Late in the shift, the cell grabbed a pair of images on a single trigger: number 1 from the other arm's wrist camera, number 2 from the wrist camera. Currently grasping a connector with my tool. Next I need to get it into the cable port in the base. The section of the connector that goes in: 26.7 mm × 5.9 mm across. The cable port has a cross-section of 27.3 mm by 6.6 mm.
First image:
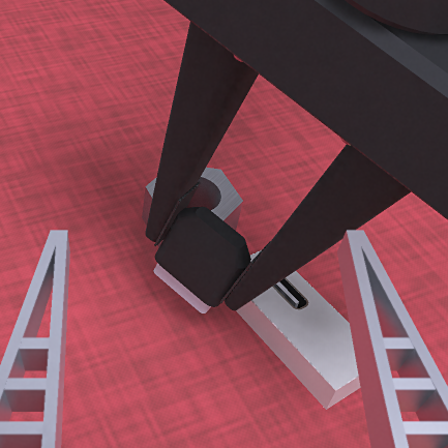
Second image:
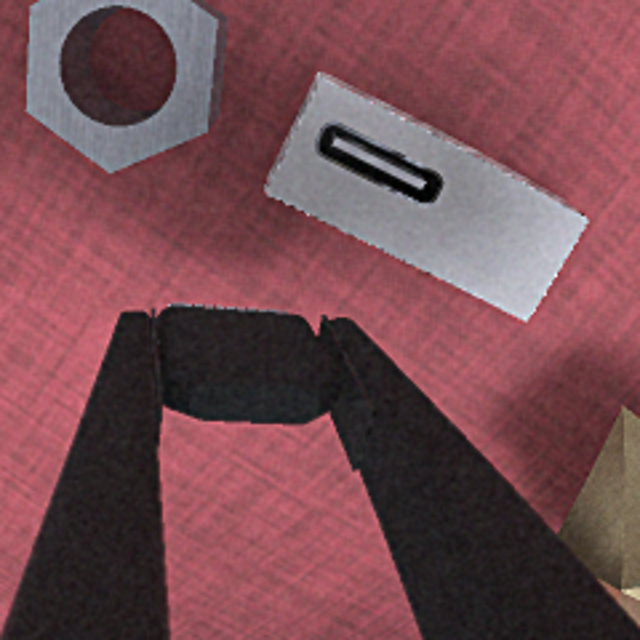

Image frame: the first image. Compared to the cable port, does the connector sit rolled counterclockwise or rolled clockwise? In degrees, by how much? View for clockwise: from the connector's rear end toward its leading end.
Counterclockwise, 18°
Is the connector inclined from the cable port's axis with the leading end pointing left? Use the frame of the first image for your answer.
Yes
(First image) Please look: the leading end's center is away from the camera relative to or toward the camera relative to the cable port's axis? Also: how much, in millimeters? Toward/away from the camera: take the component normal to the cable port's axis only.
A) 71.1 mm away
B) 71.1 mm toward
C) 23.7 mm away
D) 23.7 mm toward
D
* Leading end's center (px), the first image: (181, 289)
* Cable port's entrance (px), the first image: (280, 284)
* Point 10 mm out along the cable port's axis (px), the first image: (286, 268)
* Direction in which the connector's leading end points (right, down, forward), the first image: [-0.31, 0.64, 0.71]
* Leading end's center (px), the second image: (228, 319)
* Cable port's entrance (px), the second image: (379, 164)
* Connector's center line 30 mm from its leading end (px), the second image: (247, 380)
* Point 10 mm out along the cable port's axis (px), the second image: (385, 177)
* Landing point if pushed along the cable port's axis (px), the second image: (232, 303)
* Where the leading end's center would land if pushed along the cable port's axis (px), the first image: (178, 301)
